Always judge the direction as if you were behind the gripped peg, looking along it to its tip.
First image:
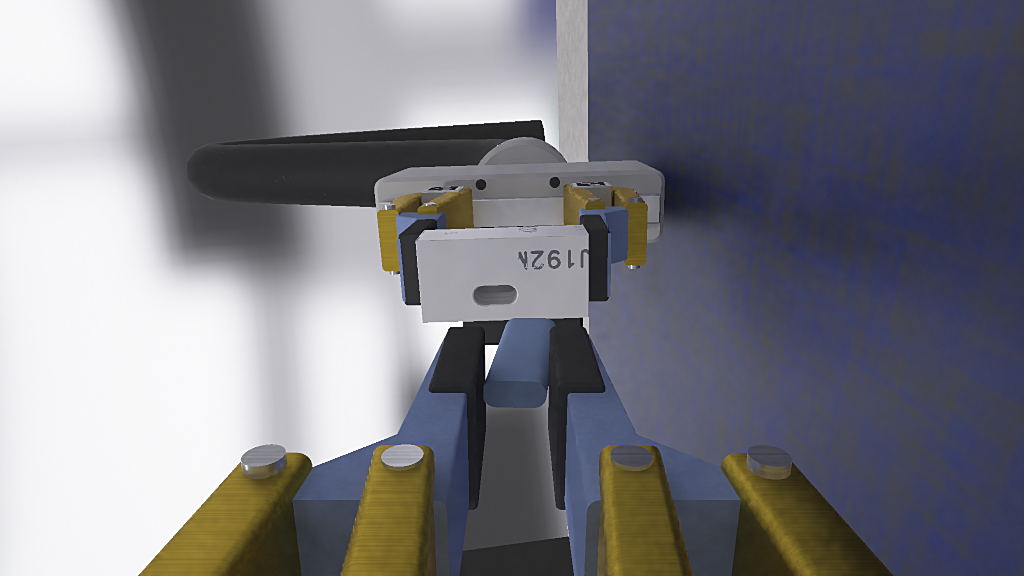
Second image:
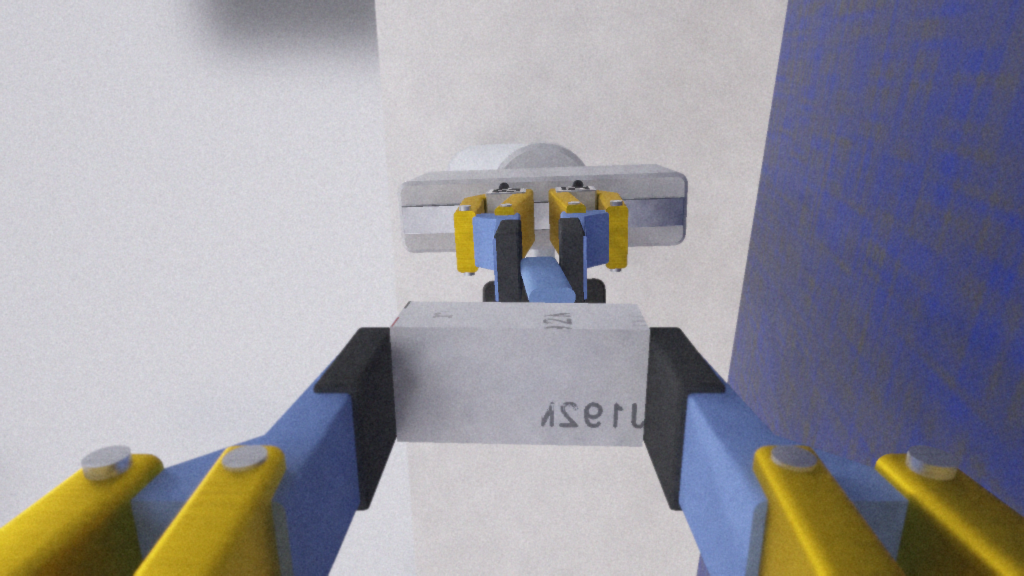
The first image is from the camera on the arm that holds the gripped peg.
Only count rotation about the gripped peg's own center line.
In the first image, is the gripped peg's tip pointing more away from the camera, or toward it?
away
